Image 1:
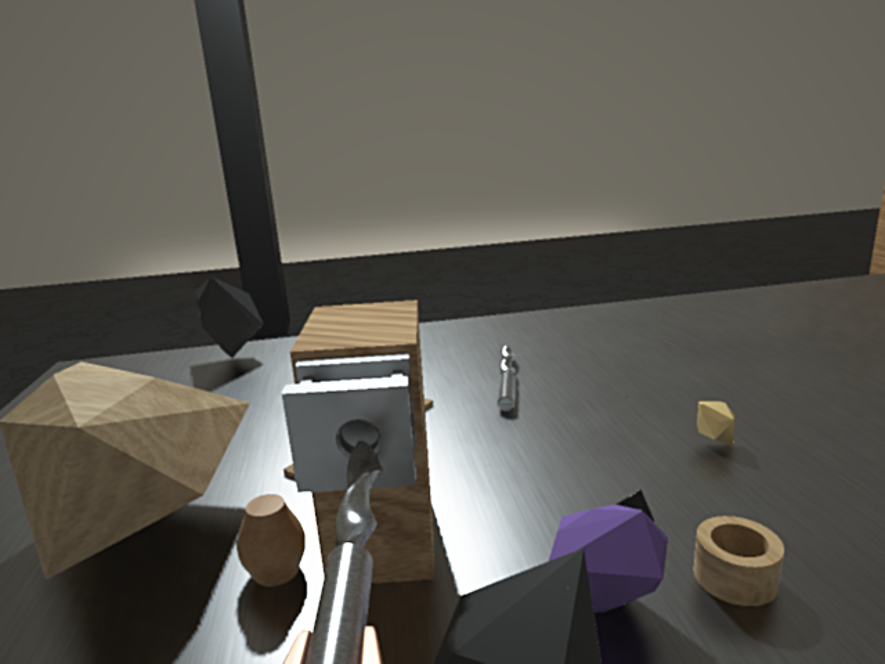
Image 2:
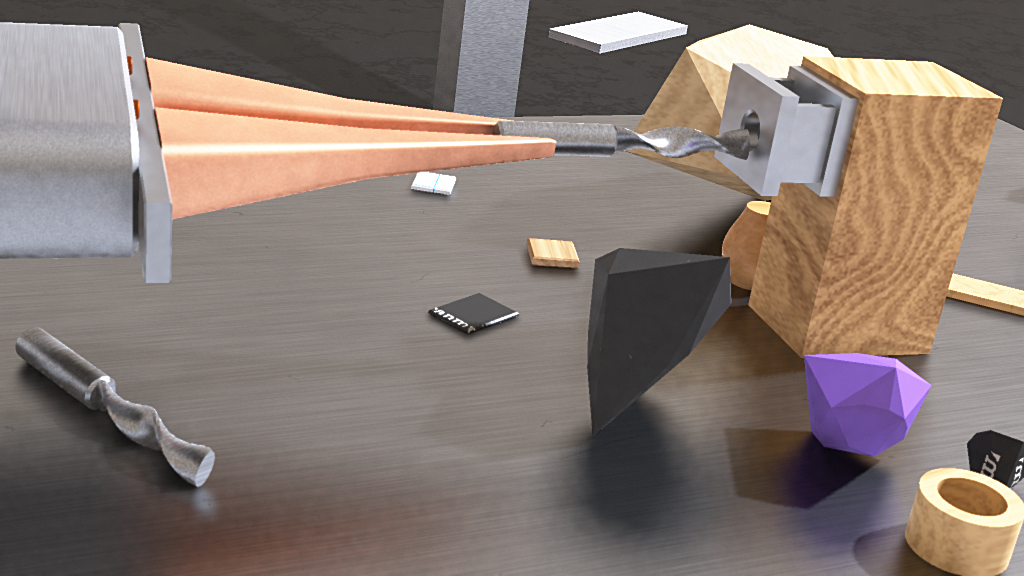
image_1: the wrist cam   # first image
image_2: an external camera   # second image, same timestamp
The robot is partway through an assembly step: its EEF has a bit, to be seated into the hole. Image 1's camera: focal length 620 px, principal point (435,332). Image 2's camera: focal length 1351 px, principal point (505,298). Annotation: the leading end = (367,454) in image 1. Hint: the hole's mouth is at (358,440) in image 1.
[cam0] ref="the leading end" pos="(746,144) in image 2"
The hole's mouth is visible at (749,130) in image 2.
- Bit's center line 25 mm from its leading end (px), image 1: (358,507)
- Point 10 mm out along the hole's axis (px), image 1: (355,458)
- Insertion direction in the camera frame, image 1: [-0.02, -0.32, 0.95]
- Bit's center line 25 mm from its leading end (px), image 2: (670,142)
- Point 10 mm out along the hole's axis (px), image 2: (720,129)
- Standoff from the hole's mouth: 1.4 mm
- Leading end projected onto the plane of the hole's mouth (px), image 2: (750,144)
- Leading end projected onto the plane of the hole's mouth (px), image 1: (367,451)
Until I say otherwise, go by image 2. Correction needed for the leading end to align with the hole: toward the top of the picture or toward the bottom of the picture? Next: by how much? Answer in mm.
4.2 mm up
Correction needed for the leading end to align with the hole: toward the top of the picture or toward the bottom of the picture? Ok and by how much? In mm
4.2 mm up
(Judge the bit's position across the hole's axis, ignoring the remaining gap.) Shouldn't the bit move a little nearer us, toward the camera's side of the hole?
No
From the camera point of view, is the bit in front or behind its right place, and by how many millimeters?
In front, 0.9 mm
